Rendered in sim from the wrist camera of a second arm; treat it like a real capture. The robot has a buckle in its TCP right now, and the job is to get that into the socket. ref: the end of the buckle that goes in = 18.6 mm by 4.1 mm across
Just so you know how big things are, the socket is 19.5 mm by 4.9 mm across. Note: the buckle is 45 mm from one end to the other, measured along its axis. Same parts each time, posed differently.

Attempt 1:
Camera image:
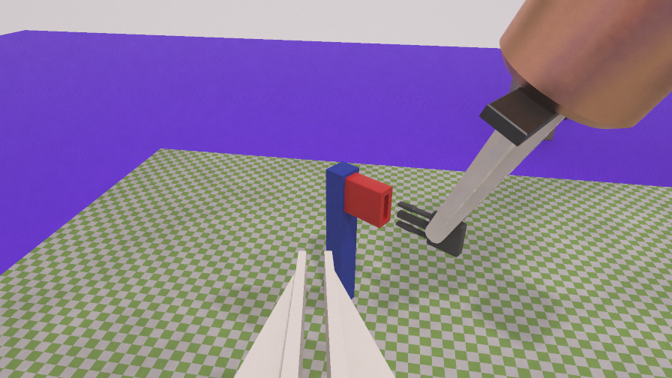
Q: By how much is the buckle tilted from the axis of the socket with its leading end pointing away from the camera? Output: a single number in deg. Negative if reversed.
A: 0
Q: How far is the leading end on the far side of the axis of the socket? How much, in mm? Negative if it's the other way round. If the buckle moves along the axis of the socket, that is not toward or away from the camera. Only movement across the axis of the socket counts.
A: 0.0
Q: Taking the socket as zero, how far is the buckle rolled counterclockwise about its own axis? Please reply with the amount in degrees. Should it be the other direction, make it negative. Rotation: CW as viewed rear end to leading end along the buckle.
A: 0
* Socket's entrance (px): [385, 207]
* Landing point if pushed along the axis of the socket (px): [385, 207]

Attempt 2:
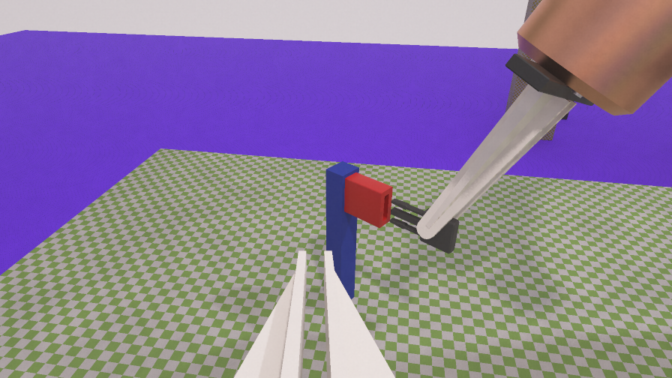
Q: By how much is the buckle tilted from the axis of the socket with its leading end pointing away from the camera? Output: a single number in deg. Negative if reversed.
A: 0
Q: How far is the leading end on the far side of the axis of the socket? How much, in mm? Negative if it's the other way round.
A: 0.0
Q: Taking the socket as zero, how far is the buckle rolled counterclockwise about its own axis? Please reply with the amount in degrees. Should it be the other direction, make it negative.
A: 0
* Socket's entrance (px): [385, 207]
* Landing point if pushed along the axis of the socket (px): [385, 207]
